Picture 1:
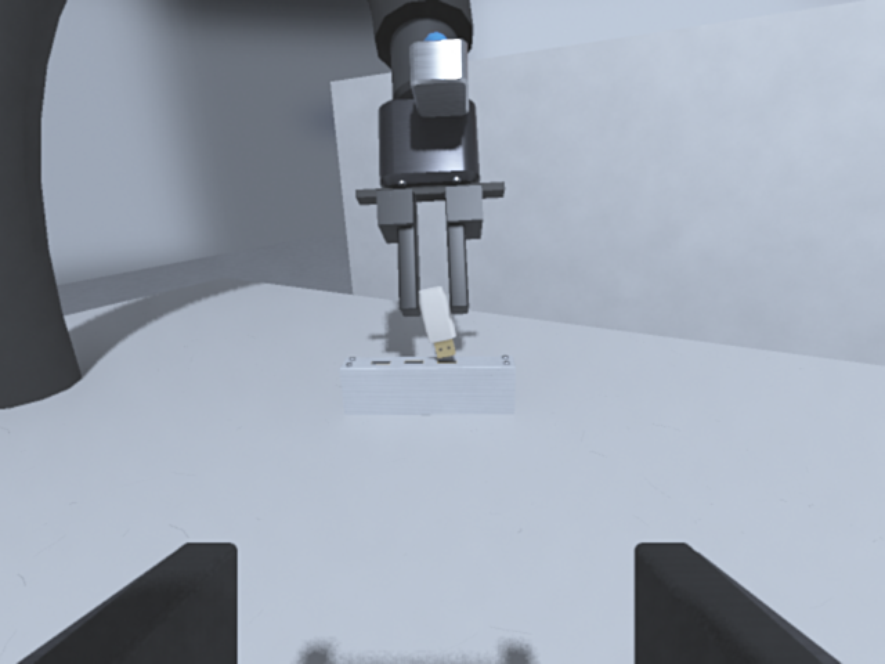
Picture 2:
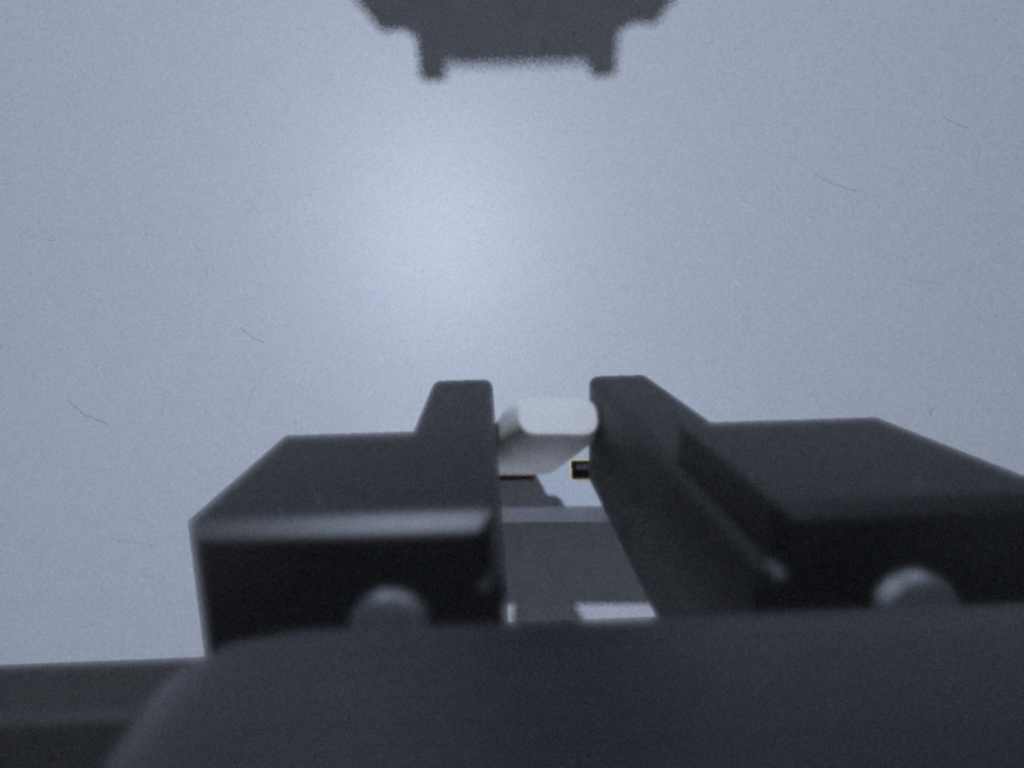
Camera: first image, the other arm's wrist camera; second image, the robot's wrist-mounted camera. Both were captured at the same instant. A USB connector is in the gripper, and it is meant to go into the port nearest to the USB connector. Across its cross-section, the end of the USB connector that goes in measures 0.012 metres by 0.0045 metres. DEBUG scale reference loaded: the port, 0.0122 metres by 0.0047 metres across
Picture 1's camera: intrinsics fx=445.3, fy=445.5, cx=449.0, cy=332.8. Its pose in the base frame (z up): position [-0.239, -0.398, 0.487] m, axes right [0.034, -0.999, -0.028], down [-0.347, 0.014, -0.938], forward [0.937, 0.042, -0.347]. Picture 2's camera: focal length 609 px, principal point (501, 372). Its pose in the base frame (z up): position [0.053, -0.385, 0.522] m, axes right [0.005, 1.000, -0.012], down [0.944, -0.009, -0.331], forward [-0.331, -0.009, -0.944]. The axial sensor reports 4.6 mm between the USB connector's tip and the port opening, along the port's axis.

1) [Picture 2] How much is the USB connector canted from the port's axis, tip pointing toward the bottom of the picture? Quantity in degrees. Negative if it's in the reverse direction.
1

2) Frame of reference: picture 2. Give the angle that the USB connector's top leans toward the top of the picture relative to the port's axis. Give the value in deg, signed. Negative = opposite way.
1

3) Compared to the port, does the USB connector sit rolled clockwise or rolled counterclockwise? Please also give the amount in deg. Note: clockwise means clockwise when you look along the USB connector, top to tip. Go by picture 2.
Counterclockwise, 2°

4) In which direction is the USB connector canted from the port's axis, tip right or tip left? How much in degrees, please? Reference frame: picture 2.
Left, 11°

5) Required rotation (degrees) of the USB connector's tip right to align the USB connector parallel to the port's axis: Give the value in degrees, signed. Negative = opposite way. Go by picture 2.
11

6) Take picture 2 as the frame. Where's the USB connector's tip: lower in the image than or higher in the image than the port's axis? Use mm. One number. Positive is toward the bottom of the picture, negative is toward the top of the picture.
0.0

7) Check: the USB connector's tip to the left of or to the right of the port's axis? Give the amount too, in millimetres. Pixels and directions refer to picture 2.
0.0 mm
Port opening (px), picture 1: (446, 361)
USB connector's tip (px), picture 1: (446, 355)
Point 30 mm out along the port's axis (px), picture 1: (445, 317)
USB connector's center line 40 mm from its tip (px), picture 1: (432, 297)
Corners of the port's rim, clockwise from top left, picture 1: (437, 360), (456, 360), (456, 363), (437, 363)
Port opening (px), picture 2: (509, 470)
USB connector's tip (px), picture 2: (509, 467)
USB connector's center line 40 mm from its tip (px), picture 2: (551, 423)
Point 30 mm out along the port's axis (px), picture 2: (509, 444)
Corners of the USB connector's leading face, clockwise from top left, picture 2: (484, 457), (532, 457), (533, 476), (485, 476)
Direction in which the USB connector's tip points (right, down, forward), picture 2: [-0.18, 0.34, 0.92]
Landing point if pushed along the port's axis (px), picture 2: (509, 470)
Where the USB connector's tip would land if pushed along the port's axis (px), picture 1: (447, 361)
